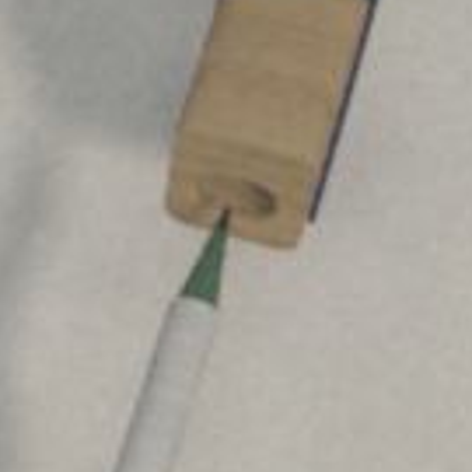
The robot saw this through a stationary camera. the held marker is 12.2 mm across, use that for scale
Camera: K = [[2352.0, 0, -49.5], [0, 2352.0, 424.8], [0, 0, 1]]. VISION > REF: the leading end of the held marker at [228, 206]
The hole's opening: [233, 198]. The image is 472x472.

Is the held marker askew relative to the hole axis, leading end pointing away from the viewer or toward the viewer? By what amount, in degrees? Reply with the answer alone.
1° away
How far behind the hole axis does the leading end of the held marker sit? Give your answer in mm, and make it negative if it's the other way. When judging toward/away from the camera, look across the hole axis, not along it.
-0.2
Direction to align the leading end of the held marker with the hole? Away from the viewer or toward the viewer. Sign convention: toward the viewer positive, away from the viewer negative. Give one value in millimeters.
-0.2
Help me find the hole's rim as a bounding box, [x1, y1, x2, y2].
[193, 175, 274, 221]
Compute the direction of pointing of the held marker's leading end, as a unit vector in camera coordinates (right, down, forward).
[0.31, -0.87, 0.38]
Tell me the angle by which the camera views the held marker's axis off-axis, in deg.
60
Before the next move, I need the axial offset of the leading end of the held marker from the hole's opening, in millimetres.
2.7
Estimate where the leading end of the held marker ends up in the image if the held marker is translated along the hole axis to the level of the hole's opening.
[231, 197]
